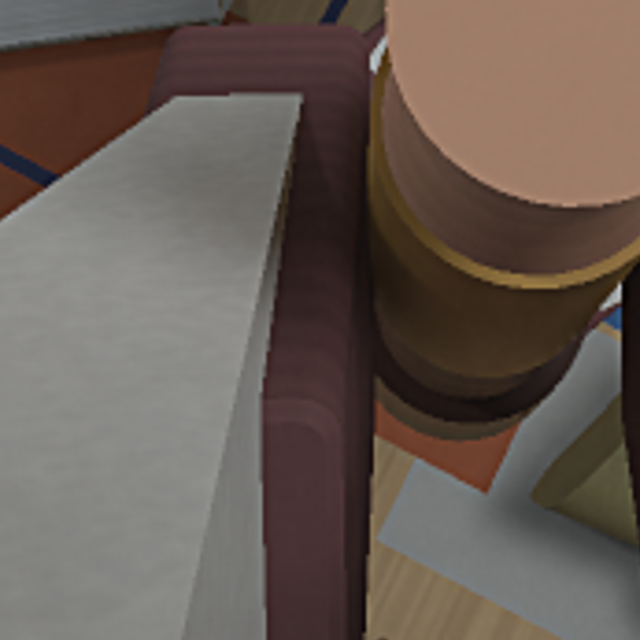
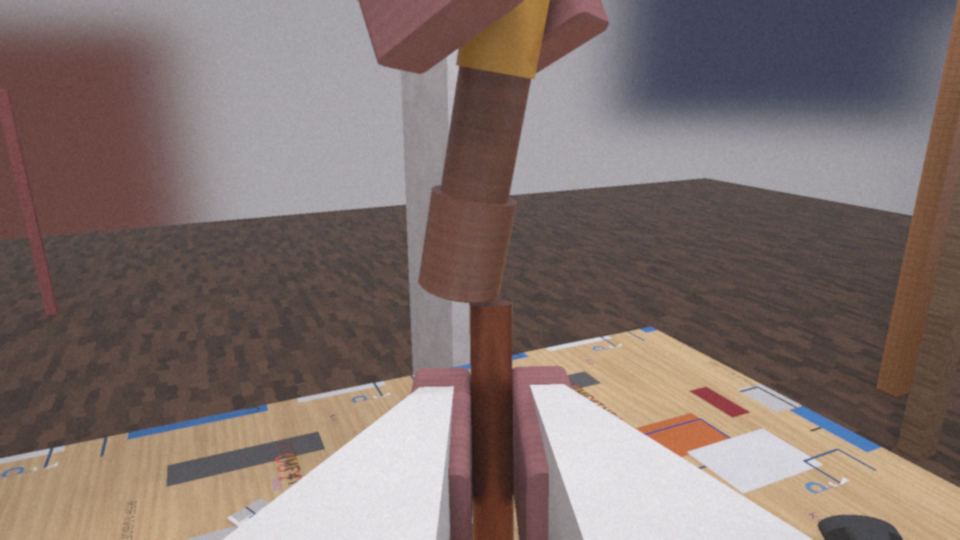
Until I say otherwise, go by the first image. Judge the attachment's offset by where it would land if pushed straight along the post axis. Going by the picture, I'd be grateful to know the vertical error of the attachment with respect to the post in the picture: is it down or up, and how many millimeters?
Down, 4.7 mm
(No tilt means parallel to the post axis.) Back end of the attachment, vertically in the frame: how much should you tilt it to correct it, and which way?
15°, down
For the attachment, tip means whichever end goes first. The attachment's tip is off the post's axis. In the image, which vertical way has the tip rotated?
Down
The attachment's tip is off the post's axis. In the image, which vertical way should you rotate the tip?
Up
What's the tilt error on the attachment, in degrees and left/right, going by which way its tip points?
2° left
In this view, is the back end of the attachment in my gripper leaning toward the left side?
No
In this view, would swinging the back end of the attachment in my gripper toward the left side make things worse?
No
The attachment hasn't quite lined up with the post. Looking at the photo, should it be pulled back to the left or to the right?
It should be pulled back to the left.
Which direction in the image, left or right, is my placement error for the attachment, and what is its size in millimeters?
Right, 1.8 mm
